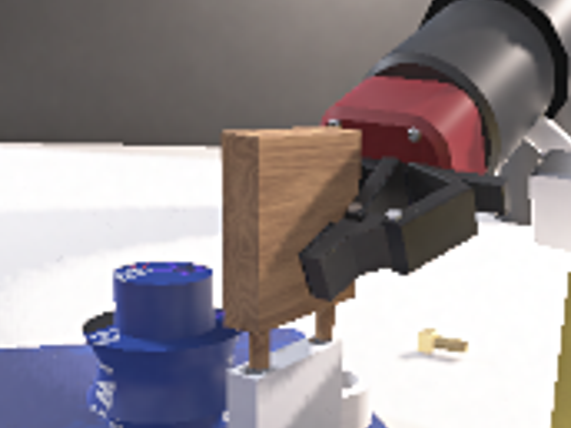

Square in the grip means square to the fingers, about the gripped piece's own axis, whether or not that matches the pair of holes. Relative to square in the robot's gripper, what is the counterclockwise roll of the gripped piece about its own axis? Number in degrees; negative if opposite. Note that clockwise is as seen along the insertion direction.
0
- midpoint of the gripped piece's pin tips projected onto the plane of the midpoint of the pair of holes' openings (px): (293, 352)
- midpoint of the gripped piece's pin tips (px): (293, 351)
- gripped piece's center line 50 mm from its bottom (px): (295, 207)
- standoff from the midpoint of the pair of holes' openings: 0.2 mm
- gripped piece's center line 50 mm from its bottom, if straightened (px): (295, 207)
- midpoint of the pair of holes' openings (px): (289, 354)
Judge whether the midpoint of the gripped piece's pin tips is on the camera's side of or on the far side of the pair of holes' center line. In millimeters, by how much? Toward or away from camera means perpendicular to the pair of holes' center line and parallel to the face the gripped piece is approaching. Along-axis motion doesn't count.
Unclear from this view: somewhere between 7.0 mm to the camera's side and 7.0 mm to the far side. I'd look again from closer, or from another side.
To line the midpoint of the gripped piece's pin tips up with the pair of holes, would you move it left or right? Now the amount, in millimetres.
left, 1.6 mm
